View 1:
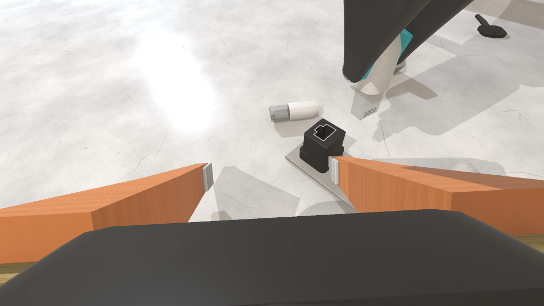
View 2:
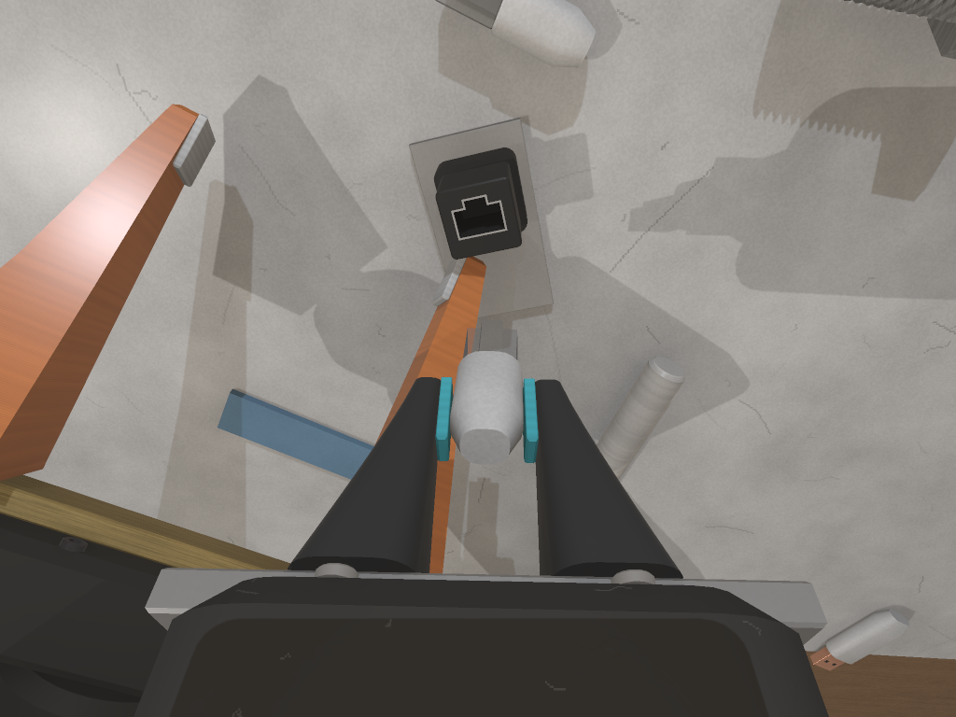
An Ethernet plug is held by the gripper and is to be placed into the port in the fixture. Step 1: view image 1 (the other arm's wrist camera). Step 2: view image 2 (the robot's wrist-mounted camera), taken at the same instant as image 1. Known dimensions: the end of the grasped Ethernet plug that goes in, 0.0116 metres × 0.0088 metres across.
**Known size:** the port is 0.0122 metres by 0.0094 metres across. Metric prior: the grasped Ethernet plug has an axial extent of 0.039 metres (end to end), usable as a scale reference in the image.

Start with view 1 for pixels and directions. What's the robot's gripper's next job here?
Twist the Ethernet plug 13.5° anticlockwise, as seen from its back end. Move the Ethernet plug 17.4 mm to the left and 8.8 mm away from the viewer. Then push it straight in.
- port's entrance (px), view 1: (325, 132)
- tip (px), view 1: (363, 112)
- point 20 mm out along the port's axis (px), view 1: (329, 107)
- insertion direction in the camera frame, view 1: [0.04, 0.63, 0.78]
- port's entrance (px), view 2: (479, 220)
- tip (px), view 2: (492, 340)
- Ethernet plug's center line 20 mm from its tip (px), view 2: (488, 388)
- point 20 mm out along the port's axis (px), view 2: (476, 250)
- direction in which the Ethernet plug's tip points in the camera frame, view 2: [0.05, -0.53, 0.85]
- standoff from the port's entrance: 28.4 mm
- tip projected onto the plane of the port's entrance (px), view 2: (494, 287)
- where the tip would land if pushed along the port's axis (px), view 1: (351, 149)
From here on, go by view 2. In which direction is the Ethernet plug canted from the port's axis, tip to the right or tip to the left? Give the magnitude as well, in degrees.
1.0° right
